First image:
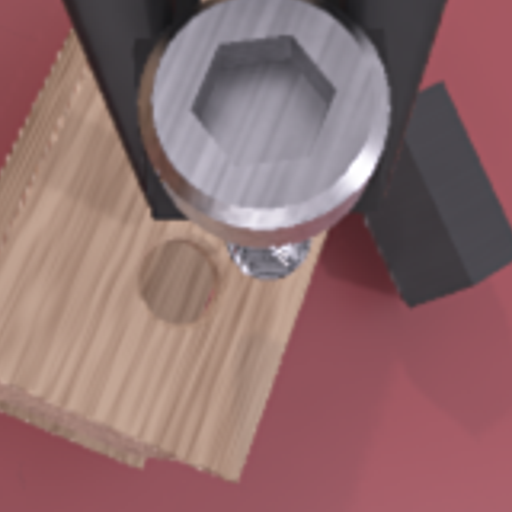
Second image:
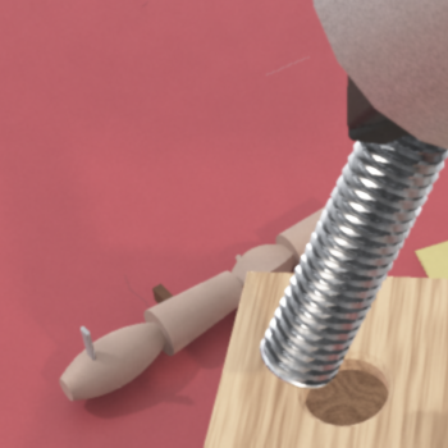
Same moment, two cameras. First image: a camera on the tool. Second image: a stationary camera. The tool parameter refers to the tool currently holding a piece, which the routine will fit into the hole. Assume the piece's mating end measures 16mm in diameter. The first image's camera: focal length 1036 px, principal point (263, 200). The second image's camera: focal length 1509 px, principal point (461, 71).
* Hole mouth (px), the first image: (182, 280)
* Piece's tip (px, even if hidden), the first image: (268, 240)
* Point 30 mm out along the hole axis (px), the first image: (246, 262)
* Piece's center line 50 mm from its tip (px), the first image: (267, 189)
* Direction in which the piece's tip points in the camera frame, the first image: [0.01, 0.18, 0.98]
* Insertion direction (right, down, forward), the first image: [-0.44, 0.18, 0.88]
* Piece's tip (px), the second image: (297, 361)
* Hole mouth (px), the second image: (345, 387)
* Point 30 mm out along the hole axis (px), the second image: (335, 285)
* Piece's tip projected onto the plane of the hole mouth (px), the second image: (305, 423)
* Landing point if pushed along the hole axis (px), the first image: (228, 253)

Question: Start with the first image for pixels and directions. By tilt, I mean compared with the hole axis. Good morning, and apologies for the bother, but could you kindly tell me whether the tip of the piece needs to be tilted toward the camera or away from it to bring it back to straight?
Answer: Toward

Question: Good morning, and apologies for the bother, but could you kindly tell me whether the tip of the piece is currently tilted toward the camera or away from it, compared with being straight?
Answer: Away

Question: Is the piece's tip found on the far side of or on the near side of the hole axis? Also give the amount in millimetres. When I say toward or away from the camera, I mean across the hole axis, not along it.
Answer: Far side, 11.4 mm

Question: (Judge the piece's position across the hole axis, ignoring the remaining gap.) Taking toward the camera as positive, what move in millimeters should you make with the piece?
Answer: 11.4 mm

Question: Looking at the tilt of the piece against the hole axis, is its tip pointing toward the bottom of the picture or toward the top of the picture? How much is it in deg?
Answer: Down, 7°

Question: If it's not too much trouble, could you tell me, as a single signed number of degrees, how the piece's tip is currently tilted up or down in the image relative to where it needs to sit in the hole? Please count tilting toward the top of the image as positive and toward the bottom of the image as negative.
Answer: -7°

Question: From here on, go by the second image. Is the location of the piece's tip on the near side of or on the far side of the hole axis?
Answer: Near side

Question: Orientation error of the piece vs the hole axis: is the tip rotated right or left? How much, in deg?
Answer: Left, 26°

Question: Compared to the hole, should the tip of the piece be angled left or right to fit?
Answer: Right.
